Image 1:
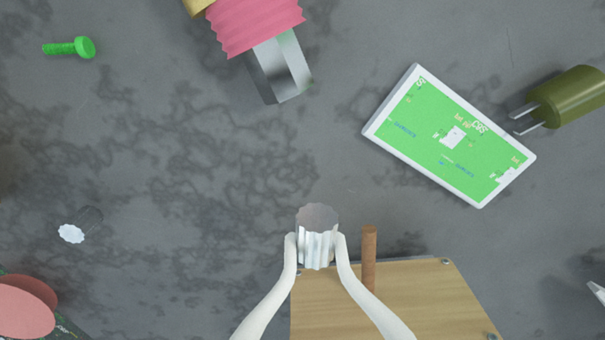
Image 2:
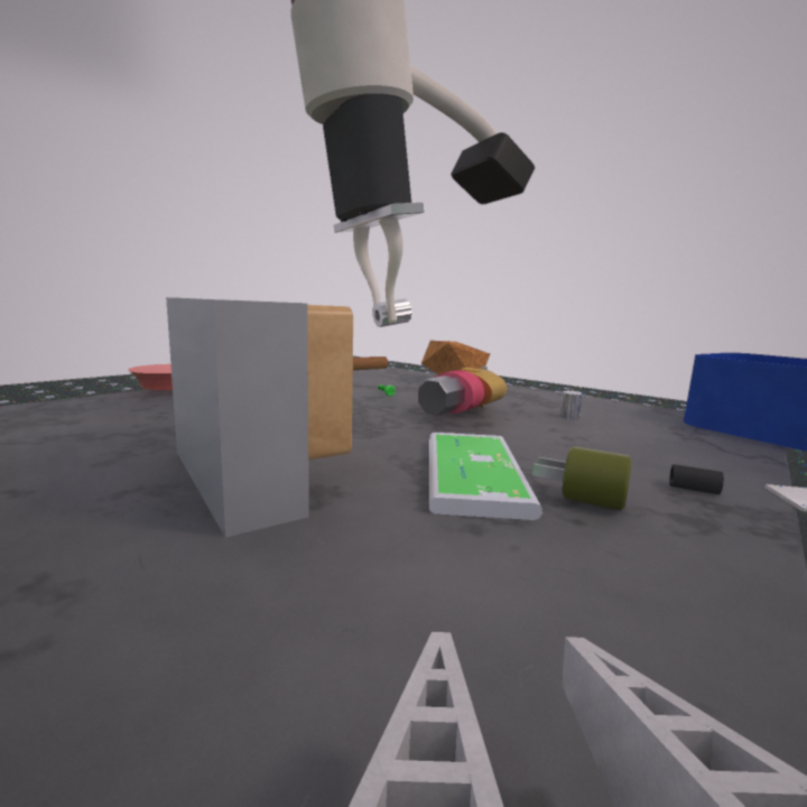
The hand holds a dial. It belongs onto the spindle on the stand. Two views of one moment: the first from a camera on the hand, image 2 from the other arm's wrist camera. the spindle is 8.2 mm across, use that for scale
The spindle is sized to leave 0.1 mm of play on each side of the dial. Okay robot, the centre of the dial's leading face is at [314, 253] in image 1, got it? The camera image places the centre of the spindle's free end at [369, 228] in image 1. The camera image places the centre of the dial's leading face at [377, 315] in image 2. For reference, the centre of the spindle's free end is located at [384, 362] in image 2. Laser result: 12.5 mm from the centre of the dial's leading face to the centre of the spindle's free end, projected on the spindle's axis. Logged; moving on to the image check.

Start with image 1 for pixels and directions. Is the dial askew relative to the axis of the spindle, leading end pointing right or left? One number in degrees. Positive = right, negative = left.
-7
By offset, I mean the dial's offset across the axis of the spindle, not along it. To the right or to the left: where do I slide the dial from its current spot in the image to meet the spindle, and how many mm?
To the right, 27.3 mm
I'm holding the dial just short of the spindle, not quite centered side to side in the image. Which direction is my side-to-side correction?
Rightward.
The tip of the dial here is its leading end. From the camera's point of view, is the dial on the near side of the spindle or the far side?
The near side.
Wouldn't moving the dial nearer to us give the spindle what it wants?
No
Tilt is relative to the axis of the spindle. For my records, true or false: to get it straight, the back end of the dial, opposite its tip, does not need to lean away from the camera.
False
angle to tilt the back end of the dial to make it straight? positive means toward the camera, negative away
-9°
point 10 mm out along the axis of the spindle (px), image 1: [369, 214]
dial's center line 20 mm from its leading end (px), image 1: [316, 223]
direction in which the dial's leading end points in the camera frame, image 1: [-0.01, 0.79, 0.62]
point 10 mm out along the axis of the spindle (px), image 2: [397, 361]
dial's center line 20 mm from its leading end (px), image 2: [401, 311]
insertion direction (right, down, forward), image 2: [-0.82, 0.09, -0.56]
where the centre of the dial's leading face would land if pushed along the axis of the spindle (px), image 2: [361, 315]
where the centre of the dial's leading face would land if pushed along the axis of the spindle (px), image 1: [316, 273]
